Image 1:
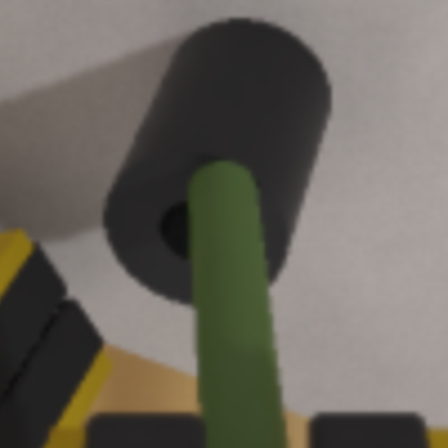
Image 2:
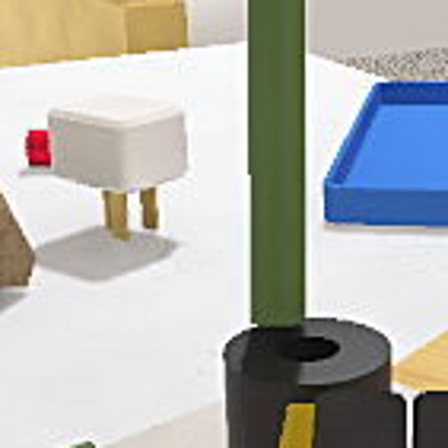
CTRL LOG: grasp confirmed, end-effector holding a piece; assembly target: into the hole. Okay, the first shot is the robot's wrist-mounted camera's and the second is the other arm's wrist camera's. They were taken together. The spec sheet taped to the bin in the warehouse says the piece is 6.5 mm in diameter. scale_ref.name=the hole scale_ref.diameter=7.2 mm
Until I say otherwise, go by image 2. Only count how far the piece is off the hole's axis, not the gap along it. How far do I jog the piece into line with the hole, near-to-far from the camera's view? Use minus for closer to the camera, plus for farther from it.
-5.6 mm
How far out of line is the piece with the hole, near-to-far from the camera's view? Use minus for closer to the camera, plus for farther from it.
+5.6 mm
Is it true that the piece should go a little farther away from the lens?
No
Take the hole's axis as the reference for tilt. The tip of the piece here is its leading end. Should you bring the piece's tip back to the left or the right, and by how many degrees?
The right, 2°
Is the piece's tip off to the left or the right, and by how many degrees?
The left, 2°
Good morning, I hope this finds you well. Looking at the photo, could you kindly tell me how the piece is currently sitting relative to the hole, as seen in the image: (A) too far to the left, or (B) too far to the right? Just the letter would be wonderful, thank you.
A
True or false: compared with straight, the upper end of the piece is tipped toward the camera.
False
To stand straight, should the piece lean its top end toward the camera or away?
toward
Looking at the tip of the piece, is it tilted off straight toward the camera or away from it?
Toward
